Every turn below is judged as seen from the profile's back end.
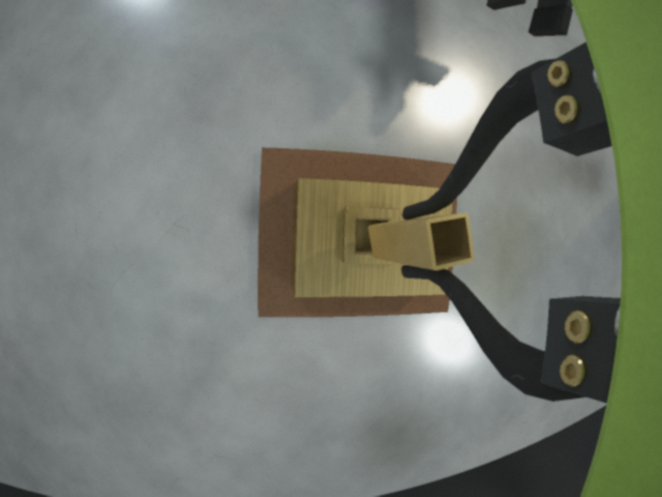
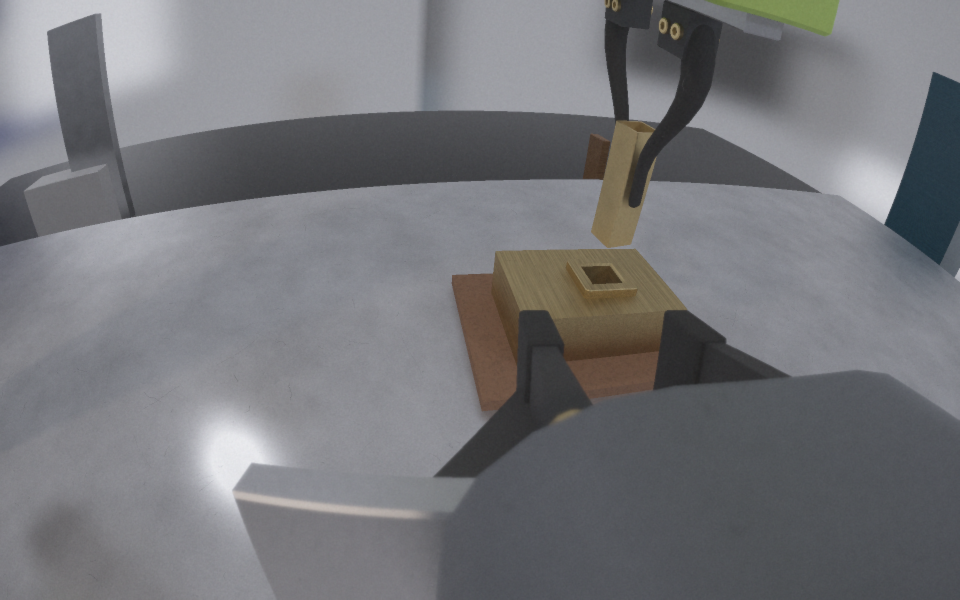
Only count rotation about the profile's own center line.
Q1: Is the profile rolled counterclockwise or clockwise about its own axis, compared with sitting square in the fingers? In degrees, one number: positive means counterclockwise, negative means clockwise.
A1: 13
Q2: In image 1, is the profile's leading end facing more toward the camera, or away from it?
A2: away
